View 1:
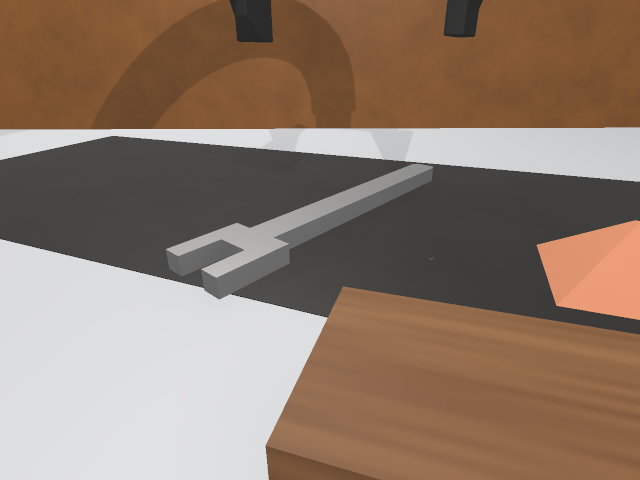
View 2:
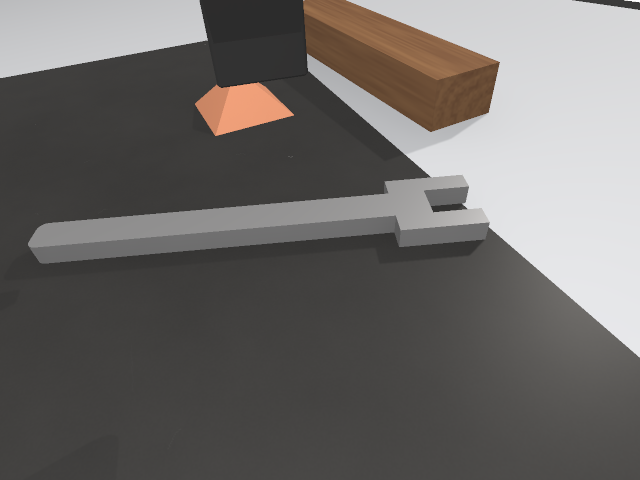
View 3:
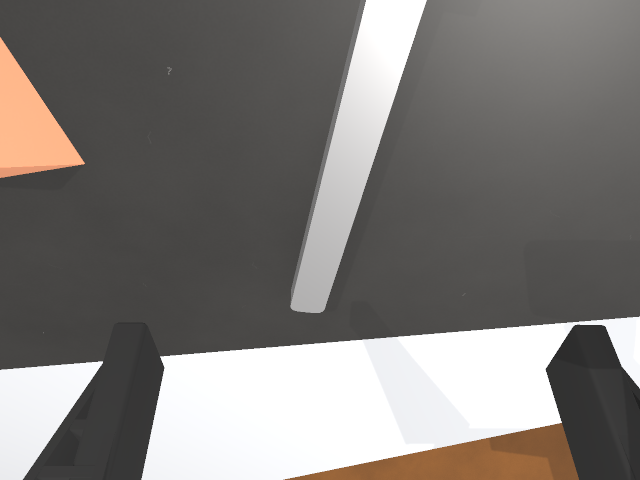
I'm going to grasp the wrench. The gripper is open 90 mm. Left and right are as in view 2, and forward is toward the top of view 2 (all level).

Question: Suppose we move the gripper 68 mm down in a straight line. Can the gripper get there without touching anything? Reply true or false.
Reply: true
